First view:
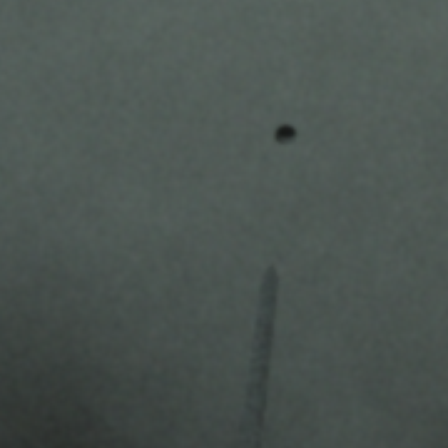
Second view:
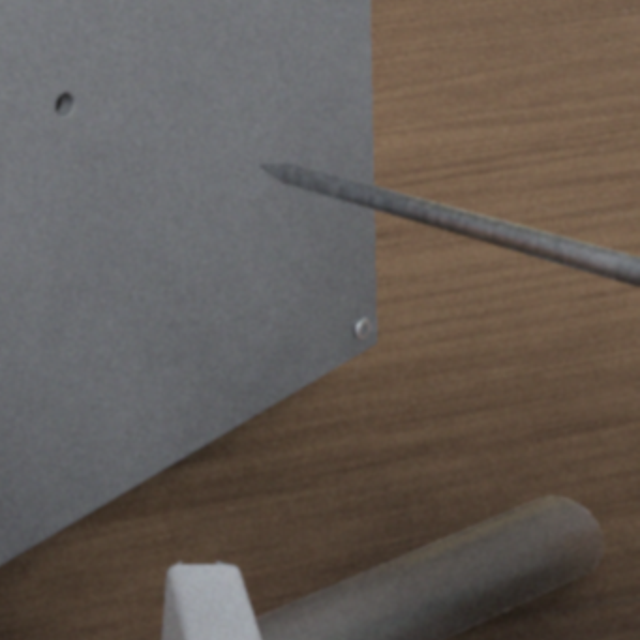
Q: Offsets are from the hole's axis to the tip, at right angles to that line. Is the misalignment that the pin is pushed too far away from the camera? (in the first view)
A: Yes

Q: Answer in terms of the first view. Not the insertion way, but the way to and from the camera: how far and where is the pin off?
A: 0.9 mm too far from the camera

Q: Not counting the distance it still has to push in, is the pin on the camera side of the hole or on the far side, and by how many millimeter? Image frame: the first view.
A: On the far side, 0.9 mm.
